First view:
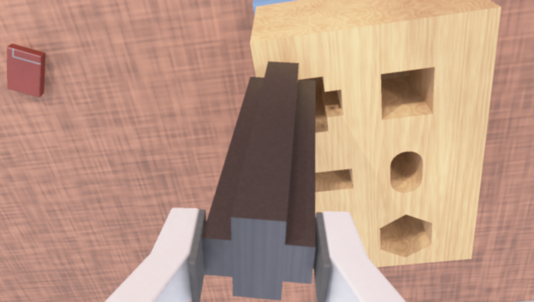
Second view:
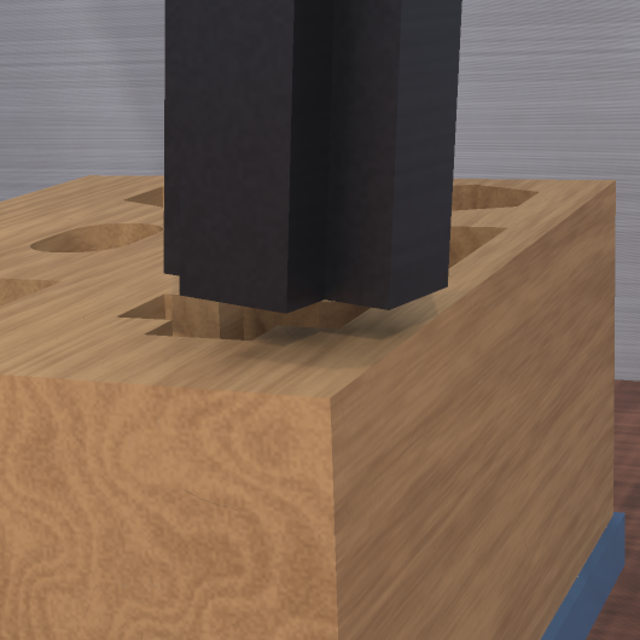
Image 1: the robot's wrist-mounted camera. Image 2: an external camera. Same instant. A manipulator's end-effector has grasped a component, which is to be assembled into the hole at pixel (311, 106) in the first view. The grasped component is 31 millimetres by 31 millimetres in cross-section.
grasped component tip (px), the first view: (282, 92)
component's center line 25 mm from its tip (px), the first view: (278, 116)
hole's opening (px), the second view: (246, 310)
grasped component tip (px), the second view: (303, 280)
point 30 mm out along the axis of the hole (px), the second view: (235, 81)
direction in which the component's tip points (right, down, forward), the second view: [-0.01, 0.97, 0.25]
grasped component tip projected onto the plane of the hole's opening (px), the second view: (305, 338)
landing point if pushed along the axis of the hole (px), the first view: (281, 86)
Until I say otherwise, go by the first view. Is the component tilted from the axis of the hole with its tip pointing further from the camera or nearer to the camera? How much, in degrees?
0 degrees
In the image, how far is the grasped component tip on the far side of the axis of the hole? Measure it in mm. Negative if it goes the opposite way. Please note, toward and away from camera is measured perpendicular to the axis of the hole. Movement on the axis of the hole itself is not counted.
-13
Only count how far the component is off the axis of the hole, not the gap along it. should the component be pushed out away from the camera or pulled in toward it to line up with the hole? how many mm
pushed out away from the camera, 13 mm
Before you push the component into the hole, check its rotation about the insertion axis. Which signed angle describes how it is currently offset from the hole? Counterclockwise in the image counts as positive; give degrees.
-10°
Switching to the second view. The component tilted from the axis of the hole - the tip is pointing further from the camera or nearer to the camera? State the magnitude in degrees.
1 degree further
